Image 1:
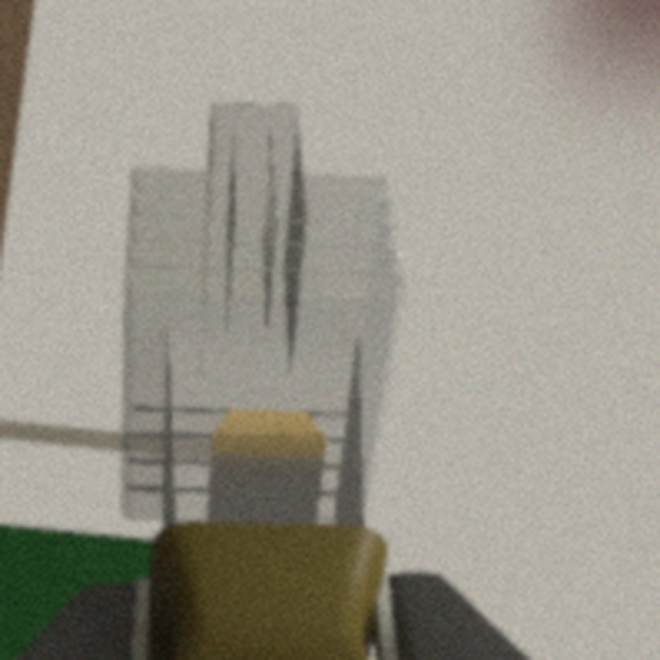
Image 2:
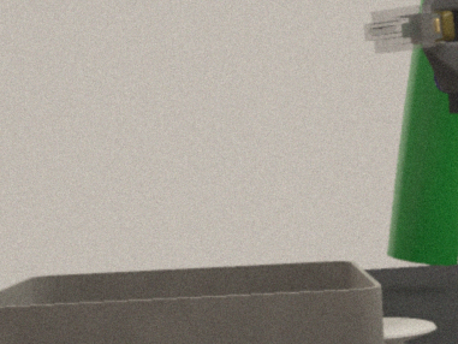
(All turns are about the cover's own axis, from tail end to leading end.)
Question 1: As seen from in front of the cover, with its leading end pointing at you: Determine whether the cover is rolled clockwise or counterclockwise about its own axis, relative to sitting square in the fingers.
counterclockwise
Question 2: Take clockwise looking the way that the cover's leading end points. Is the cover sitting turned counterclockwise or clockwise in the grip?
clockwise
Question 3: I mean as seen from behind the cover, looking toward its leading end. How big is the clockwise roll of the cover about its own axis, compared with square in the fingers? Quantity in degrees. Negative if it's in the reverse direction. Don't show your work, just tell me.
5
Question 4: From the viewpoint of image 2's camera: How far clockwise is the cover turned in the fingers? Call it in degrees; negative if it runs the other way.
-5
